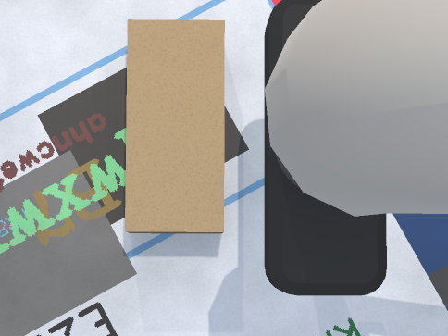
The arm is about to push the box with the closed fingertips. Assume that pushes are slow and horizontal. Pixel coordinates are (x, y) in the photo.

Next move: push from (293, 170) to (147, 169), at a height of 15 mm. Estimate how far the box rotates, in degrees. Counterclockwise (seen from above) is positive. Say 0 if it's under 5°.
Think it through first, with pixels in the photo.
In the photo, it goes mostly left.
The center of mass is at (175, 130).
The push's line passes below the center of mass.
Pushing left, below the center of mass, turns it clockwise.
Answer: -34
